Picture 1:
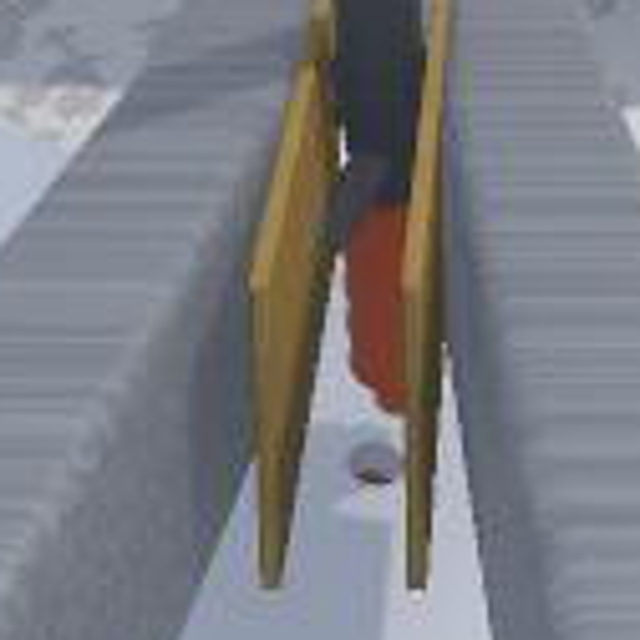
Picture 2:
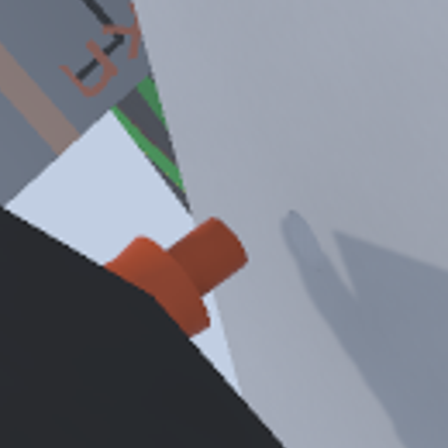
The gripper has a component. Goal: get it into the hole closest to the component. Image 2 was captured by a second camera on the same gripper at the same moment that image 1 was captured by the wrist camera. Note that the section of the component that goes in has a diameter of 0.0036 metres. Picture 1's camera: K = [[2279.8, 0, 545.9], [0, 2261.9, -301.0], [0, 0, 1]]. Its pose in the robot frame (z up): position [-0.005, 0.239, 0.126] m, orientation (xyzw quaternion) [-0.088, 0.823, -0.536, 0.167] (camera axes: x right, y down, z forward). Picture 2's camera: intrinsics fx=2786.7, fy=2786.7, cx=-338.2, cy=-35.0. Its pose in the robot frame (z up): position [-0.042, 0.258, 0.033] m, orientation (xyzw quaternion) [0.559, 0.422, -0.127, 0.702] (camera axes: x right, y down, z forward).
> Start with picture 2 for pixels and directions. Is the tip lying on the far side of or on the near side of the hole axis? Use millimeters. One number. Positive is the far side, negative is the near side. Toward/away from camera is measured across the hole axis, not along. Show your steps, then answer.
Picture 2: tip at [228, 240], hole at [305, 241]
Picture 1: tip at [399, 396], hole at [375, 463]
Let g be the gap along the axis, d the offset away from picture 2's camera, and s the offset downward in picture 2
s ≈ -2.0 mm
In picture 2 it looks 4.1 mm out along the axis: 0.95 g + 0.31 d = 4.1
In picture 1 it looks 4.8 mm out along the axis: 0.67 g + 0.69 d - 0.27 s = 4.8
Solving: g = 3.4 mm, d = 2.9 mm
Answer: 2.9
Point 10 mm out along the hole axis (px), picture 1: [394, 362]
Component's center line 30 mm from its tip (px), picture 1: [382, 92]
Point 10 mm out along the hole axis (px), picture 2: [158, 310]
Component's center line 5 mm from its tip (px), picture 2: [165, 287]
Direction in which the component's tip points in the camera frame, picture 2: [0.81, -0.55, 0.21]
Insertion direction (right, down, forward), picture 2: [0.91, -0.40, 0.15]
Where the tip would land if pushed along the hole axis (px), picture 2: [277, 217]
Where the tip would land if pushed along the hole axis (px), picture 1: [392, 429]
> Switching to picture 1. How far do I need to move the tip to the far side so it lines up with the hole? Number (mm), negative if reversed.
-3.4
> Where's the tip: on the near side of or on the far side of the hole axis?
Far side
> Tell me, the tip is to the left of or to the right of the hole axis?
Right
